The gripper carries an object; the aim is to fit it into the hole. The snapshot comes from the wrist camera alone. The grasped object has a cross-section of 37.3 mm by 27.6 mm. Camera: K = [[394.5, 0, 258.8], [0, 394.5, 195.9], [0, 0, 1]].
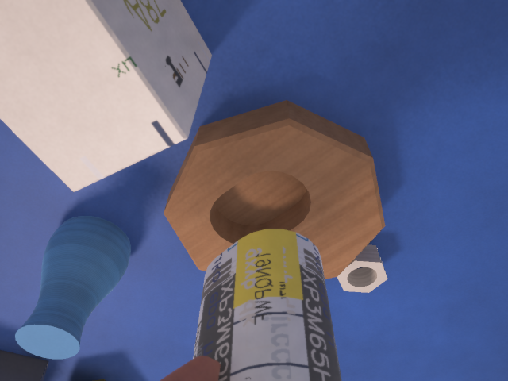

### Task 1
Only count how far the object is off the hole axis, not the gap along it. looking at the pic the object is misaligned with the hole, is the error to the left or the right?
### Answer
to the right

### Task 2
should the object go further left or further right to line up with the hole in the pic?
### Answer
further left

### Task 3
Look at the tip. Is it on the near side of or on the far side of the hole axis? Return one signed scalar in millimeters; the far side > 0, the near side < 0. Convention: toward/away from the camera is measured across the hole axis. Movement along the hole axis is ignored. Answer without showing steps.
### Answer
0.9

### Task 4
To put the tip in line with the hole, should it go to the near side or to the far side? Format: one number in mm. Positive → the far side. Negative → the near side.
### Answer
-0.9

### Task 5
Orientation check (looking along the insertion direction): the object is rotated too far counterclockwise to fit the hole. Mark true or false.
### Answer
True

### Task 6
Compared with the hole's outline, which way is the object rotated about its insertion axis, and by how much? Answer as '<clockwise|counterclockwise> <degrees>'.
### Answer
counterclockwise 5

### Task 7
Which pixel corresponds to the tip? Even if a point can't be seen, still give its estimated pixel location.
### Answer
[262, 268]

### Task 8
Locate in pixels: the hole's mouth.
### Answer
[259, 211]

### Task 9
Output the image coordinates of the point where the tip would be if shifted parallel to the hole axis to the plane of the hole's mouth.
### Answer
[261, 213]

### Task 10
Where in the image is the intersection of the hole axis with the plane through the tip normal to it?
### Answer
[259, 266]
